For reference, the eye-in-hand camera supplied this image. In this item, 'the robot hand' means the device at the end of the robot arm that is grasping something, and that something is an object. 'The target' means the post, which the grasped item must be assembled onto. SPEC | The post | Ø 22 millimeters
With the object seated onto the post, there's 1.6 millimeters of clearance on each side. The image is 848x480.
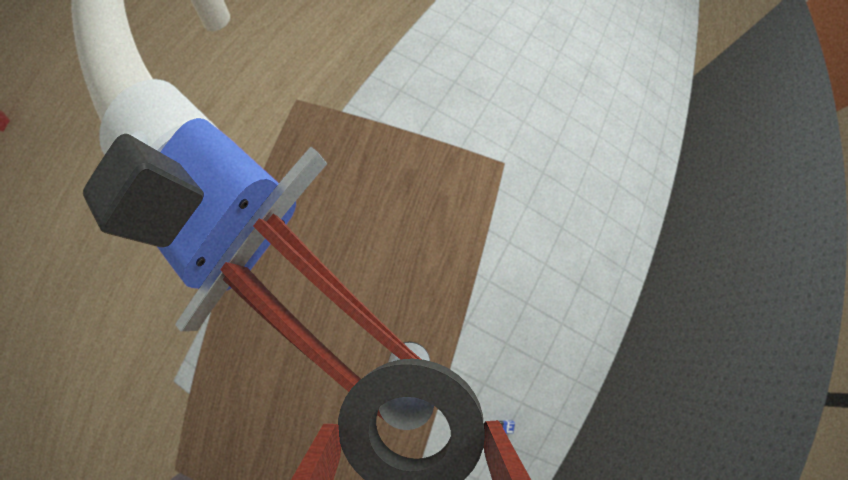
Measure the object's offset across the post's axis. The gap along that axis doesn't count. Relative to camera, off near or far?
Near
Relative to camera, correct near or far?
Far
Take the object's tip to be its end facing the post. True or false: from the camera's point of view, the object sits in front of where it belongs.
True
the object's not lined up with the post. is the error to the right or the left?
to the right
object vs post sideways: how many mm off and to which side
3.1 mm, right
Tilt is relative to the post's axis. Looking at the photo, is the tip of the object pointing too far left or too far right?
It's pointing too far right.
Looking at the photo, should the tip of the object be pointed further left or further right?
It should be pointed further left.
